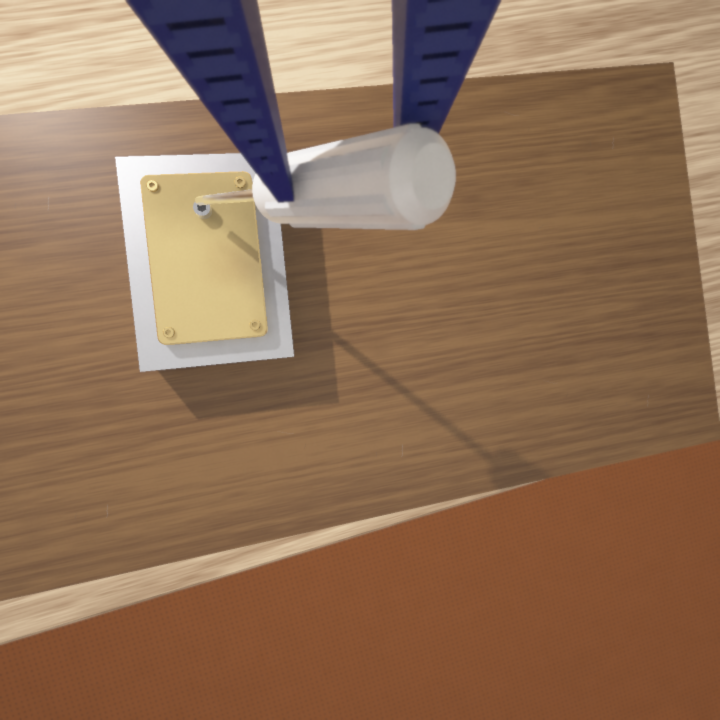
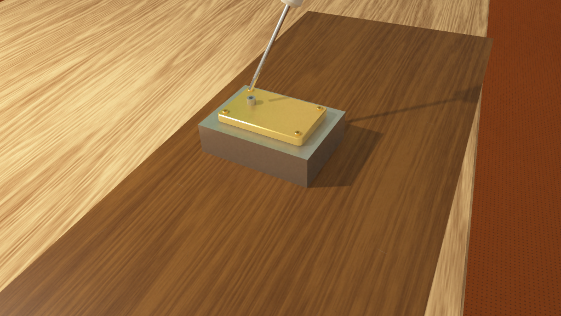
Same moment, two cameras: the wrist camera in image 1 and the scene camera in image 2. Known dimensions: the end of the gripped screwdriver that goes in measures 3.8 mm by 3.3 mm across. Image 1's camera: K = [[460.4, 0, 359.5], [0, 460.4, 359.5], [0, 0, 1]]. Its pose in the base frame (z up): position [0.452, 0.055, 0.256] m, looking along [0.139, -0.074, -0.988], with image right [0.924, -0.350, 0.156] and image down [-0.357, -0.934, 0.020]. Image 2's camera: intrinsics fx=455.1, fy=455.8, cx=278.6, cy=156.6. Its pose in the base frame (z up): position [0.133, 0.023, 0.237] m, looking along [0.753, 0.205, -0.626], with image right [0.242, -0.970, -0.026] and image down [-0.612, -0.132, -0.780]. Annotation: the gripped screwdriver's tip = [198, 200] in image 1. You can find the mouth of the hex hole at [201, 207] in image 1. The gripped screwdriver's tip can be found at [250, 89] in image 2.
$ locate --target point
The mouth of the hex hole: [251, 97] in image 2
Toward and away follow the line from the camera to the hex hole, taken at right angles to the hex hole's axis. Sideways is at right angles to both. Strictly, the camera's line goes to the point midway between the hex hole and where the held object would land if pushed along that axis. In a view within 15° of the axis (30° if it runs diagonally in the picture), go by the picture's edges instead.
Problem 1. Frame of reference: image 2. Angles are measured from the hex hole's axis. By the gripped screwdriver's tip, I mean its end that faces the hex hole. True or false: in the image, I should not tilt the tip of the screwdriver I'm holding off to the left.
True
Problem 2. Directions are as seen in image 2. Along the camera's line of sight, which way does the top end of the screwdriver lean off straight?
Away from the camera
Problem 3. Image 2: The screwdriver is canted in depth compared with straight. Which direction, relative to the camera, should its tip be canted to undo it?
Away from the camera
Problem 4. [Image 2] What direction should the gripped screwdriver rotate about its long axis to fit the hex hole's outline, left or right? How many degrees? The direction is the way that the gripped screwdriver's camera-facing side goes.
Hard to tell from this view: probably between 11° left and 17° right. A closer look or another angle would help.
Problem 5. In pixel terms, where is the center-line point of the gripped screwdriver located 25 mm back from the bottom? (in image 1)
[220, 198]
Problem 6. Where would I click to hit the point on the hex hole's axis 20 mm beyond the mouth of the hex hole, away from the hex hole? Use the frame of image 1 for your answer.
[192, 192]
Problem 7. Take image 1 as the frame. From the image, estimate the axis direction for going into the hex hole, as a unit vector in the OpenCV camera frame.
[-0.16, -0.02, 0.99]
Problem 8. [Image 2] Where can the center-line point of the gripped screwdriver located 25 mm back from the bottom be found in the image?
[262, 61]
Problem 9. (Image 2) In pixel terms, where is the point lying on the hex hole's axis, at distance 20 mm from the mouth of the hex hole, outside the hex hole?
[249, 76]
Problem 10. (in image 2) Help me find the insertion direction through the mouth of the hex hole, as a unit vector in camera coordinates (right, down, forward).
[0.03, 0.78, 0.63]
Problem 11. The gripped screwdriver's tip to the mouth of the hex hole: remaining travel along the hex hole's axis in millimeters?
7.2 mm
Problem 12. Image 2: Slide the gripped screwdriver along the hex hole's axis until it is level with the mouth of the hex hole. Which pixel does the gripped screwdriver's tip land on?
[250, 97]
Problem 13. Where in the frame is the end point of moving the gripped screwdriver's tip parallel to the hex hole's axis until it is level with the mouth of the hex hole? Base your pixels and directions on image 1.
[201, 206]
